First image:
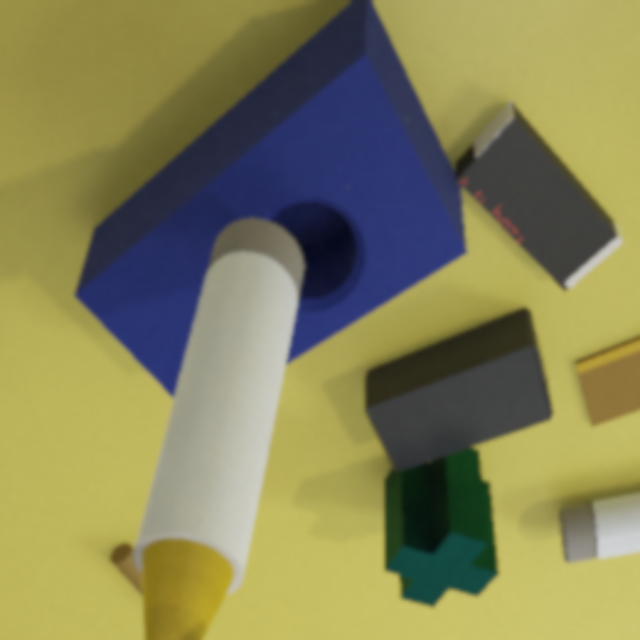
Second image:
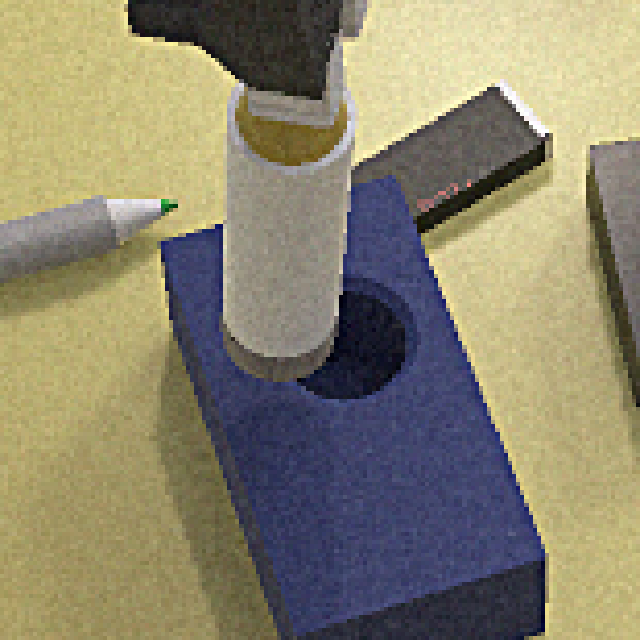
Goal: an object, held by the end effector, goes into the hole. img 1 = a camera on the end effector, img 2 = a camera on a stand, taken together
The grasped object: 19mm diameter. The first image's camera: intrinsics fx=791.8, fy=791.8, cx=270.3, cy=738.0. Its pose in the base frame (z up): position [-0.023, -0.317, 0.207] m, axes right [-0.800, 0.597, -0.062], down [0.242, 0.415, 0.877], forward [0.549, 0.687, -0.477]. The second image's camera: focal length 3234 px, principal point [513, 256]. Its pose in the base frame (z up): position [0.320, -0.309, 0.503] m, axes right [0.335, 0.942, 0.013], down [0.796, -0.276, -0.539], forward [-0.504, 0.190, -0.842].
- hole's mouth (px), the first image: [307, 258]
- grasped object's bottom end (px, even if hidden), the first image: [258, 260]
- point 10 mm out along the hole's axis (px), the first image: [306, 285]
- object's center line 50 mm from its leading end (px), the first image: [215, 448]
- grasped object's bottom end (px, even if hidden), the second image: [278, 331]
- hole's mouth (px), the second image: [343, 339]
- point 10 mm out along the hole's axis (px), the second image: [341, 308]
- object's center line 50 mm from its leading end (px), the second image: [287, 196]
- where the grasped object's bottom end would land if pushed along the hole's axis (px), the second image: [282, 375]
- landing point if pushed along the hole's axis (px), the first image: [263, 221]
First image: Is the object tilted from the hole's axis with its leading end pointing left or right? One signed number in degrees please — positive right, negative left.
5
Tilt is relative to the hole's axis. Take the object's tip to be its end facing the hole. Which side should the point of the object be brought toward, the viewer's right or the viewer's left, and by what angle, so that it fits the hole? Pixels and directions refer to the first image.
The viewer's left, 5°
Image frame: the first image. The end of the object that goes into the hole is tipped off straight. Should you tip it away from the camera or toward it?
away
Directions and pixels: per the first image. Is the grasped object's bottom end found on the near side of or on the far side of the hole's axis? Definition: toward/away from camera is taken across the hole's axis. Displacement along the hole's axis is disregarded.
near side
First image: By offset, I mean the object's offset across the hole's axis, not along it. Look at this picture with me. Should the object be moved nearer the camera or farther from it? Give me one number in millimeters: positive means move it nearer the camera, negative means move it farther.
-6.8 mm
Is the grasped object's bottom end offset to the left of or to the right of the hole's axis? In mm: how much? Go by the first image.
left, 10.5 mm
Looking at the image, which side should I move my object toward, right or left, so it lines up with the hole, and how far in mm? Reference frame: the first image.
Right, 10.5 mm
